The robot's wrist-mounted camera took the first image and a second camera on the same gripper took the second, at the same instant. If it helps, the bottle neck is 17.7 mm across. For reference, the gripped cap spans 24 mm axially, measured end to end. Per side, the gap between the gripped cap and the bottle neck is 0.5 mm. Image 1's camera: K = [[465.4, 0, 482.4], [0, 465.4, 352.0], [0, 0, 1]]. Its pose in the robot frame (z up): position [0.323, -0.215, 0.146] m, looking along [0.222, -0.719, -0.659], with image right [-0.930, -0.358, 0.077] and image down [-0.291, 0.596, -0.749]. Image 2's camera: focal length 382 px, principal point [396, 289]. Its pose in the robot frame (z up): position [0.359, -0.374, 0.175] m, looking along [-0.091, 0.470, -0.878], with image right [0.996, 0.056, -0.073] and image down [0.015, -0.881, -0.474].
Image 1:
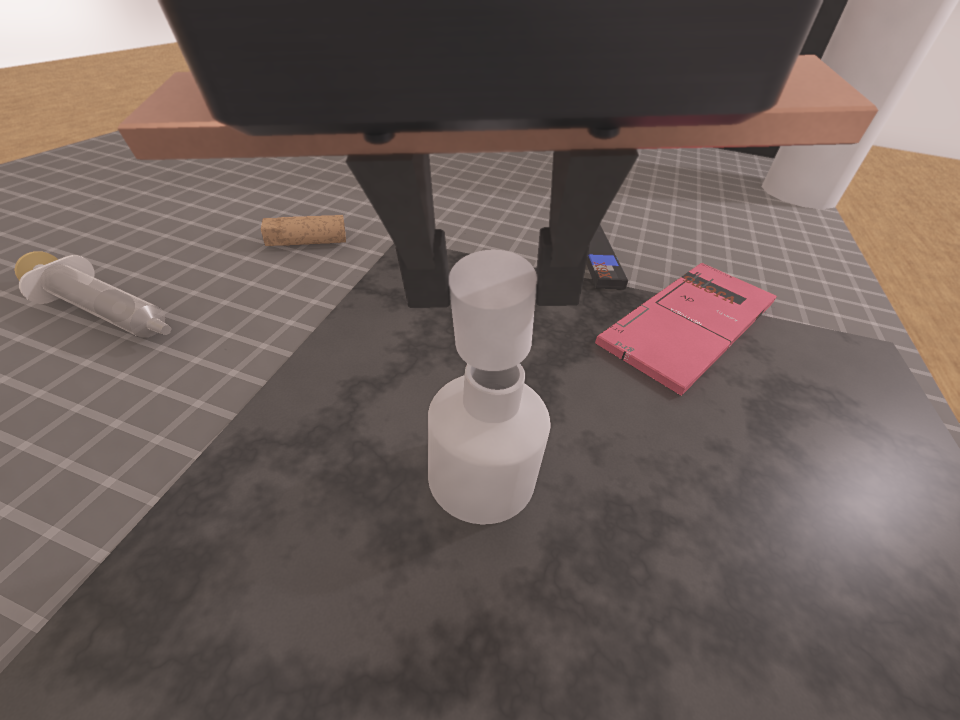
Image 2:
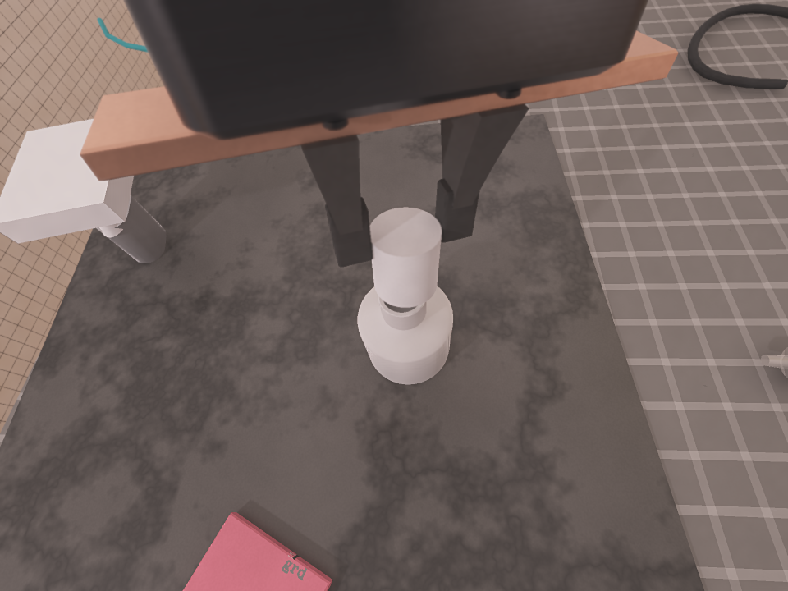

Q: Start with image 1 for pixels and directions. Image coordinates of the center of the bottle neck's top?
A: [495, 371]

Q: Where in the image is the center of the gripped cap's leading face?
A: [493, 341]

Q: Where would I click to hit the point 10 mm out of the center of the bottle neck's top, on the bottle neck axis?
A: [498, 345]

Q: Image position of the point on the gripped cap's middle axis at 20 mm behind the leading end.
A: [492, 288]

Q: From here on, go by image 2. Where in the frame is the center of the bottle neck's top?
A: [402, 294]

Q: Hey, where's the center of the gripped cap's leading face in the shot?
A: [405, 282]

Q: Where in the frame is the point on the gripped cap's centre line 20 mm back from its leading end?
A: [405, 239]

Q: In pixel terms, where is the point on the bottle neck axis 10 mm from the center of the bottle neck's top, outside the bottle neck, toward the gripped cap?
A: [400, 281]

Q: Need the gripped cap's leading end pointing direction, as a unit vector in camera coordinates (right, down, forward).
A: [0.03, 0.63, 0.77]

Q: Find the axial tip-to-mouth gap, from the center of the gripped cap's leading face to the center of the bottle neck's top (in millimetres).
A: 10 mm

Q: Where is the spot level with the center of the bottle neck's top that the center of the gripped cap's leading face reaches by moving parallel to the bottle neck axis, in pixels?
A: [407, 296]

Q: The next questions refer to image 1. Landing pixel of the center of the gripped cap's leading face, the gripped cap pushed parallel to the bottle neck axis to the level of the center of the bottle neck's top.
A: [490, 368]

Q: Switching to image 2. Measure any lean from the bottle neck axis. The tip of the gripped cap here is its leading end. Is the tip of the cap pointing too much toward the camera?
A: Yes

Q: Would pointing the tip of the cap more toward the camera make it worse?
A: Yes

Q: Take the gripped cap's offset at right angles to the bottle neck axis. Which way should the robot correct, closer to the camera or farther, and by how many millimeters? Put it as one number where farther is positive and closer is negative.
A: +1 mm

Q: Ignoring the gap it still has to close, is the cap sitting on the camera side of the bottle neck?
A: Yes

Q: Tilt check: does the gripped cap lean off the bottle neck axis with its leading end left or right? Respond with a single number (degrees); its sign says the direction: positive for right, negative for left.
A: -4
